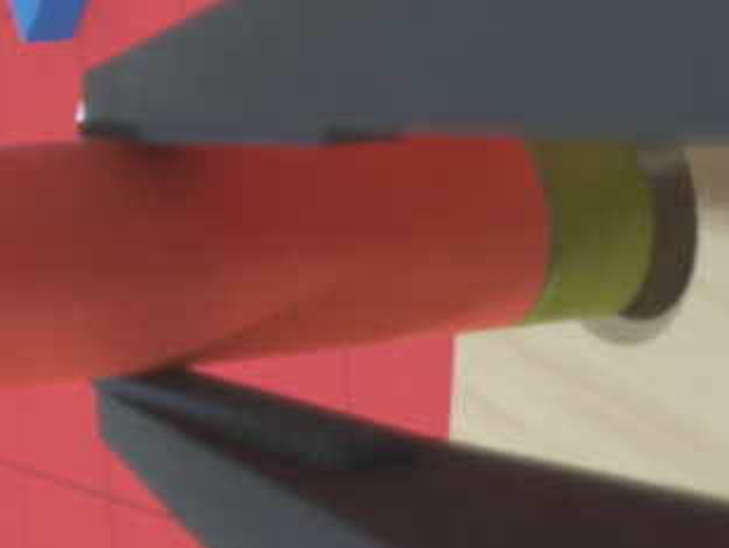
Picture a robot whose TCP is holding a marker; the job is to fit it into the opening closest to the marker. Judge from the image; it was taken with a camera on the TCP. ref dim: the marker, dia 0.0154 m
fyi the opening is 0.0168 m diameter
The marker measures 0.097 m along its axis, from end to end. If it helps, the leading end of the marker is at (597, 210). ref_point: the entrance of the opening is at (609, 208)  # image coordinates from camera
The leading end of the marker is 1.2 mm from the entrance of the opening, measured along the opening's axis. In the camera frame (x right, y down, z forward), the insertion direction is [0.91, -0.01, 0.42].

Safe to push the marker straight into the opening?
Yes. It's lined up and straight, so slide it straight in.
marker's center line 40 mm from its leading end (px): (93, 257)
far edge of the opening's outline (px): (544, 214)
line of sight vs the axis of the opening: 53.4 deg
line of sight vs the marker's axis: 54.1 deg
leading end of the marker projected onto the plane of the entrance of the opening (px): (610, 209)
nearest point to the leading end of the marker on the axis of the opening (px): (595, 209)
